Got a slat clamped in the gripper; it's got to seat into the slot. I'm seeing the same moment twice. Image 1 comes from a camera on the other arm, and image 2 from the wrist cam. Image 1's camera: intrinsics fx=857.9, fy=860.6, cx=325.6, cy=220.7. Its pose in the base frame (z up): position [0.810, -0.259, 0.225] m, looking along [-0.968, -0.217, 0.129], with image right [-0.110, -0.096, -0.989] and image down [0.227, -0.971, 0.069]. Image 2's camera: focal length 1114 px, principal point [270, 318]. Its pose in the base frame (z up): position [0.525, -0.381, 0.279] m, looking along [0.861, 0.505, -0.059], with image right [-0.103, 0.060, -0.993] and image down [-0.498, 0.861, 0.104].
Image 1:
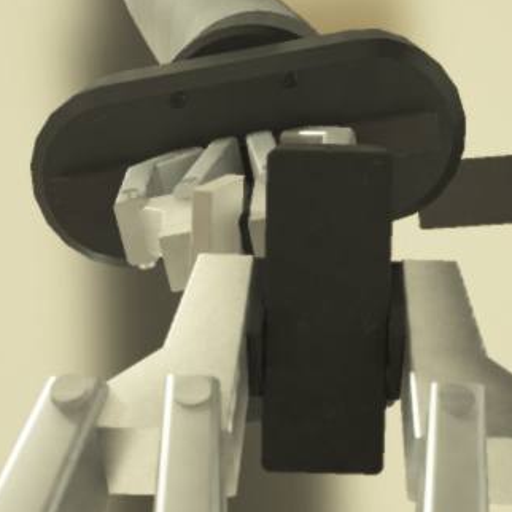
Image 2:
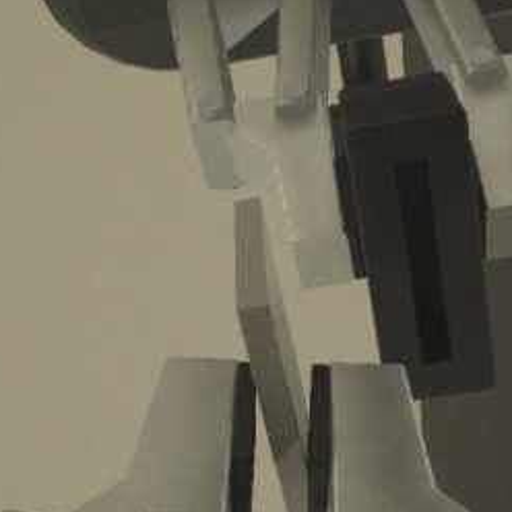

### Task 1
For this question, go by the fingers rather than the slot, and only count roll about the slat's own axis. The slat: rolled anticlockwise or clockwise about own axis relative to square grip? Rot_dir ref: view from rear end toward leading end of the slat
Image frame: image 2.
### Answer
Anticlockwise

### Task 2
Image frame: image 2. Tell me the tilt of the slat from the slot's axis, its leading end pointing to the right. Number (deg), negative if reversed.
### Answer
-3

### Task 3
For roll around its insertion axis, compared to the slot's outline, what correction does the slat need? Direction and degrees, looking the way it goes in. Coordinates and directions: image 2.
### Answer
Clockwise 2°
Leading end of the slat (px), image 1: [198, 280]
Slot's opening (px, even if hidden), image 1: [327, 282]
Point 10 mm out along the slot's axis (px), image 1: [327, 271]
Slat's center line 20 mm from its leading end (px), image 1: [218, 261]
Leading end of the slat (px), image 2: [271, 302]
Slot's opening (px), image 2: [424, 265]
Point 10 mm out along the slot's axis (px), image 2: [432, 292]
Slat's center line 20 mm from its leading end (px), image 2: [276, 365]
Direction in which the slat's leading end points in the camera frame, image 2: [-0.04, -0.42, 0.91]
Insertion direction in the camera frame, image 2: [0.01, -0.43, 0.90]
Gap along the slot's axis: 9.2 mm
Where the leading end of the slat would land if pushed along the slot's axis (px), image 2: [271, 277]
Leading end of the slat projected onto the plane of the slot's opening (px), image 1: [190, 291]

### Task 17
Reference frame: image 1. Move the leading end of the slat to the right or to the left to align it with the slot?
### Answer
Right

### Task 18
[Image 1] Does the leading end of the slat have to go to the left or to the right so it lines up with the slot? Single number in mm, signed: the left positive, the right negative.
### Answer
-23.2
